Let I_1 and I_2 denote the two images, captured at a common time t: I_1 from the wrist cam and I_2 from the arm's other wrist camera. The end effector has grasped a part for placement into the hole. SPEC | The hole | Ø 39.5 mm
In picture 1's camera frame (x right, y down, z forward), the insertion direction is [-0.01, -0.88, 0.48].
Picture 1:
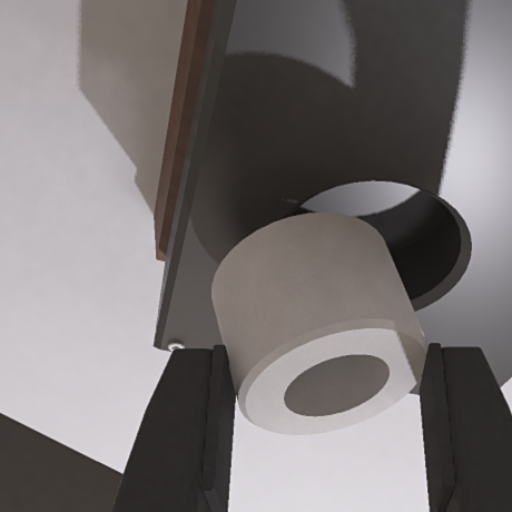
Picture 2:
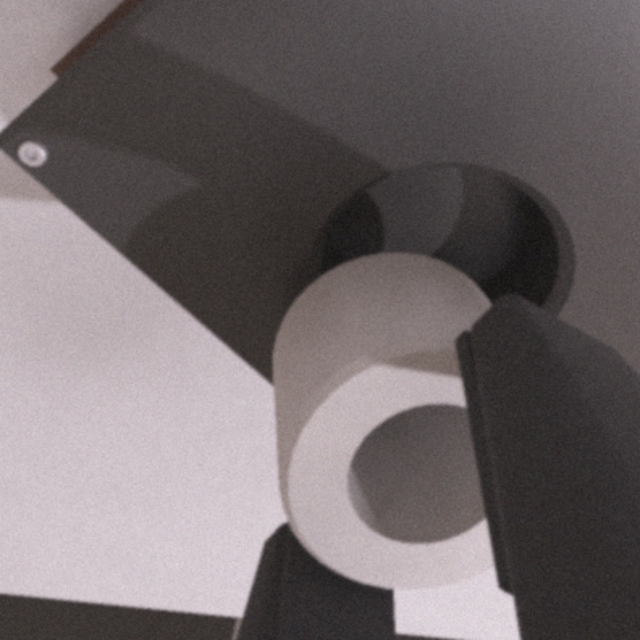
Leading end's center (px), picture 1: (302, 282)
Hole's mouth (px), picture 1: (369, 259)
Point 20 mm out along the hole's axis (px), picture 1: (373, 336)
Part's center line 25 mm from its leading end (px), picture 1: (335, 380)
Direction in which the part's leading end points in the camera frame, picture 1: [-0.28, -0.85, 0.46]
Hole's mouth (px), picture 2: (439, 277)
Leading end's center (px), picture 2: (388, 359)
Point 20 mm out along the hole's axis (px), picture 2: (456, 368)
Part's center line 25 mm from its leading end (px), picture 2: (426, 467)
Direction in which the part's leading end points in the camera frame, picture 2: [-0.10, -0.25, 0.96]
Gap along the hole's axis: 7 mm
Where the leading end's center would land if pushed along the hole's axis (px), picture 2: (386, 330)
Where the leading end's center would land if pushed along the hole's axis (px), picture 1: (302, 257)
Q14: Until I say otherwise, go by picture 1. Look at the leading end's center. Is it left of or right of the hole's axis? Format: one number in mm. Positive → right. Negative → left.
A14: -14
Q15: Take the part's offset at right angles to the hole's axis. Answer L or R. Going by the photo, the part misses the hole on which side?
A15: L
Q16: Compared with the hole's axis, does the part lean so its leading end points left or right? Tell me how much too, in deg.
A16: Left, 15.3°
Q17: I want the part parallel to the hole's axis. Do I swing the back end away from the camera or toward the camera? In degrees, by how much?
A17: Toward, 0.7°
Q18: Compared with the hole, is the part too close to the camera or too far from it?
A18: Too close
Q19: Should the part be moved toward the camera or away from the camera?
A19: away from the camera
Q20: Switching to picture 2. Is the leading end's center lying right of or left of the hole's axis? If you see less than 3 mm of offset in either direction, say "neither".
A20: Left
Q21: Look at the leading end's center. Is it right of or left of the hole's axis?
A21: Left
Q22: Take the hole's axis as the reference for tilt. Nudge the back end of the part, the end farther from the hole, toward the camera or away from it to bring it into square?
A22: Away from it
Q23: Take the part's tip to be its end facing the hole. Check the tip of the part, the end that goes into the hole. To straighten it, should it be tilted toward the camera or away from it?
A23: Toward the camera
